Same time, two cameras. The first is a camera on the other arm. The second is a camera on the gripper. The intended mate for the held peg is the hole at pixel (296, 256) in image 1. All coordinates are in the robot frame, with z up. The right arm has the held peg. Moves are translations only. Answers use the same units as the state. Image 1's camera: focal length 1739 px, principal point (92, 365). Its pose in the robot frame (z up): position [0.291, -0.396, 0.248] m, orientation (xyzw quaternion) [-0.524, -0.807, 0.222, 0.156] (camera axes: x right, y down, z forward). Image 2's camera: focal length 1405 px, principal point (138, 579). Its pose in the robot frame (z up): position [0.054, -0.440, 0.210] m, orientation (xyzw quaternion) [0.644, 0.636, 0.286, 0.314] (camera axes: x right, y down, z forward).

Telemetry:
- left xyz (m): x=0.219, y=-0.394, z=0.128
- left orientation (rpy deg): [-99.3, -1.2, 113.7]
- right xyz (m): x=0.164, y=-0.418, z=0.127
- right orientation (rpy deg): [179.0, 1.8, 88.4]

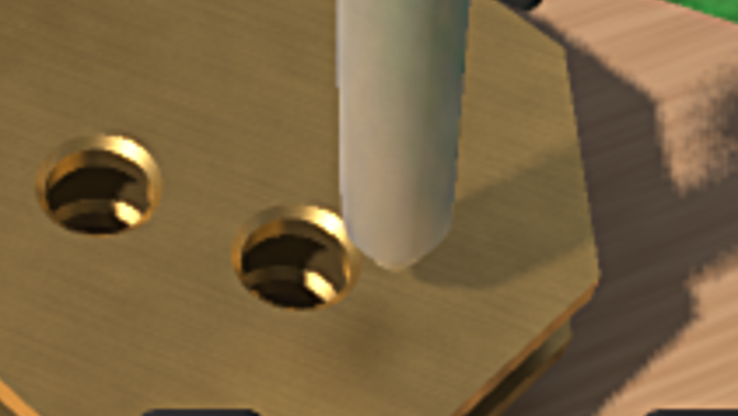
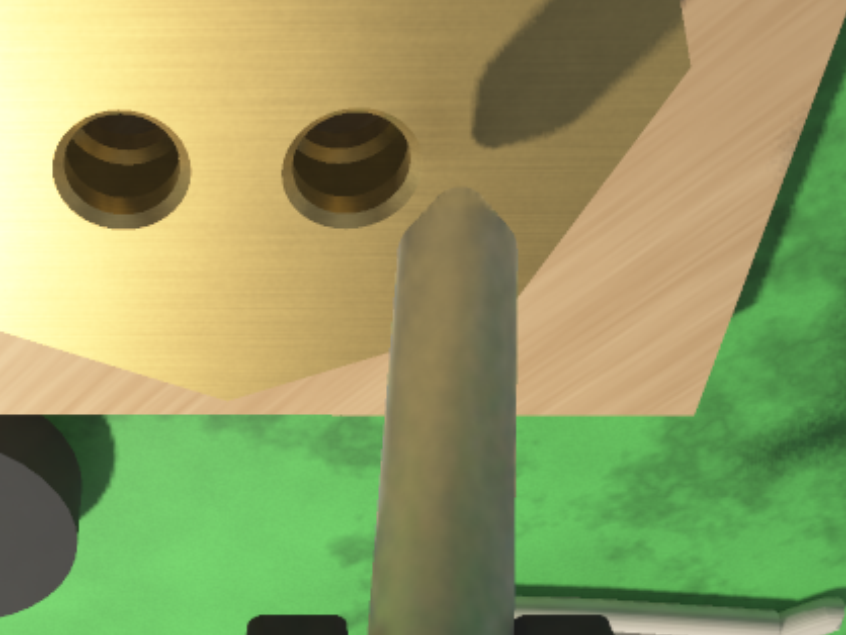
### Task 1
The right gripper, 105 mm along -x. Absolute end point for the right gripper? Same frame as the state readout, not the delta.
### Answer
x=0.059, y=-0.418, z=0.127
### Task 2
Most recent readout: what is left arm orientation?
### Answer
[-99.3, -1.2, 113.7]
